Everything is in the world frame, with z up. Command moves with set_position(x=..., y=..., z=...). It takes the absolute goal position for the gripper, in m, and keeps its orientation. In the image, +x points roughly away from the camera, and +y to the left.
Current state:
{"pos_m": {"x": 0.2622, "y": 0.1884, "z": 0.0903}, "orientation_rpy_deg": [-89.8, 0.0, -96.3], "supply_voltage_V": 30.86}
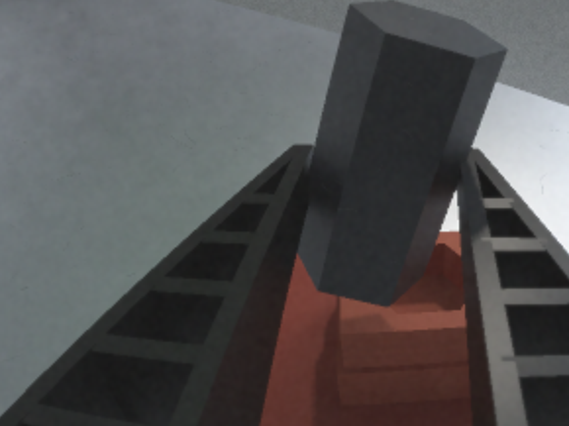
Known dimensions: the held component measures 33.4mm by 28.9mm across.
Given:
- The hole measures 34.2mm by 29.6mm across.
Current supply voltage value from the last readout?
30.86 V
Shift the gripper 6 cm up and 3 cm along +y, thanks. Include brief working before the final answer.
Now at {"x": 0.2622, "y": 0.1884, "z": 0.0903}
Move by {"x": 0.0000, "y": 0.0300, "z": 0.0600}
x: 0.2622 + 0.0000 = 0.2622
y: 0.1884 + 0.0300 = 0.2184
z: 0.0903 + 0.0600 = 0.1503
=> set_position(x=0.2622, y=0.2184, z=0.1503)
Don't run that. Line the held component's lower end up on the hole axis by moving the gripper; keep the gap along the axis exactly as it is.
set_position(x=0.2747, y=0.1707, z=0.0903)
